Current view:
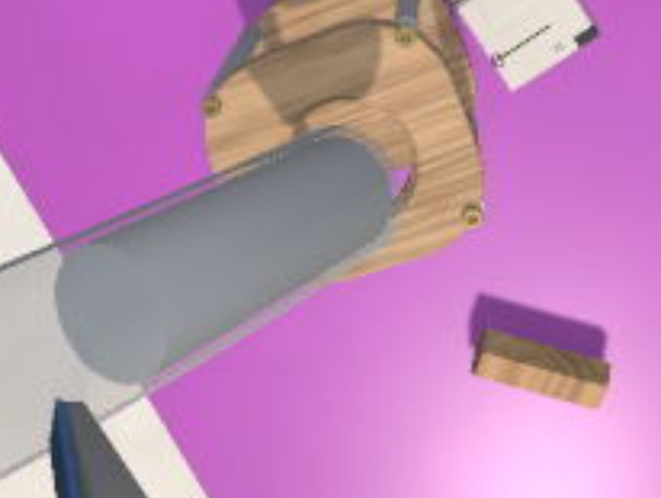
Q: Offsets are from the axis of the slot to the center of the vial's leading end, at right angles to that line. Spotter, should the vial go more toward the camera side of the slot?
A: No

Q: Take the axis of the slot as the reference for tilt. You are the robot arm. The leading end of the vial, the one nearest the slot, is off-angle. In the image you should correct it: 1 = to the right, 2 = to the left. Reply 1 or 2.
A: 2

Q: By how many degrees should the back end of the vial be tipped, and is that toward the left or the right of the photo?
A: 26°, toward the right.
